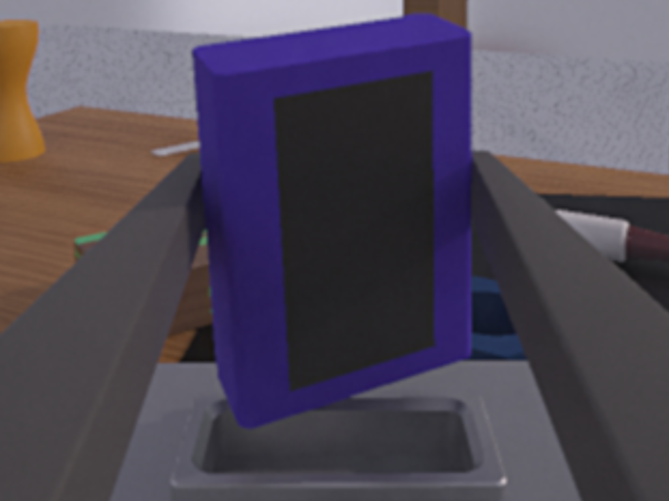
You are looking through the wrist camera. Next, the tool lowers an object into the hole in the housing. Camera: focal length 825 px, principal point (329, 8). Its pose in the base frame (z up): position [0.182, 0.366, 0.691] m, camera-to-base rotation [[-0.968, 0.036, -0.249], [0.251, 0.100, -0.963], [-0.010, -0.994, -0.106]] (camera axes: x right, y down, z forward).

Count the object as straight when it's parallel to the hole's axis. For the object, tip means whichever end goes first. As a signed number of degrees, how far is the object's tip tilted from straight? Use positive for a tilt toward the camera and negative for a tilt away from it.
-8°
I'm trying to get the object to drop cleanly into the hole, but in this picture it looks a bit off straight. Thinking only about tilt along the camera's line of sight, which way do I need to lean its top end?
Away from the camera
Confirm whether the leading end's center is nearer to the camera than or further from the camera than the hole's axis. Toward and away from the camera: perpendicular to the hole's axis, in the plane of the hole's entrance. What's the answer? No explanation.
further
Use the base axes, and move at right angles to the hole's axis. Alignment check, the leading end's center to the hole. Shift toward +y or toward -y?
+y
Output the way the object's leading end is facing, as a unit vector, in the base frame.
[-0.06, -0.13, -0.99]
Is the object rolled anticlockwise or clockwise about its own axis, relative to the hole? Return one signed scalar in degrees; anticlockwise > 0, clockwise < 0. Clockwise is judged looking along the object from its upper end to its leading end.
23
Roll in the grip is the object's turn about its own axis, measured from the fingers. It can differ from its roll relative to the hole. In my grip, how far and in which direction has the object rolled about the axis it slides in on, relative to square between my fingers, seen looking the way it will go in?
23° counterclockwise
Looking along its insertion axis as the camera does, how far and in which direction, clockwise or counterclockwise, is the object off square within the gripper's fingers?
It's 23° counterclockwise off square in the fingers.
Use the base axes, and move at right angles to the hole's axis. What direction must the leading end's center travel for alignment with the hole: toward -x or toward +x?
+x
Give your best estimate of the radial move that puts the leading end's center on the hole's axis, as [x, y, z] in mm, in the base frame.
[3.3, 6.3, 0.0]
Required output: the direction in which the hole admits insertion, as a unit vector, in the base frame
[0.00, 0.00, -1.00]
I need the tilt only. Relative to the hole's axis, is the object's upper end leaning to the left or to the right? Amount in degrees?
1 deg left
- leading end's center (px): (345, 363)
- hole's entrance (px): (337, 432)
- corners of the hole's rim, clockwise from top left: (214, 403), (460, 401), (477, 466), (198, 468)
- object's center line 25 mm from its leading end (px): (341, 243)
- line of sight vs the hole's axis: 57 deg
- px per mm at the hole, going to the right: 5.6
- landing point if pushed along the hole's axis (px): (345, 410)
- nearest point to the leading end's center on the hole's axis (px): (337, 384)
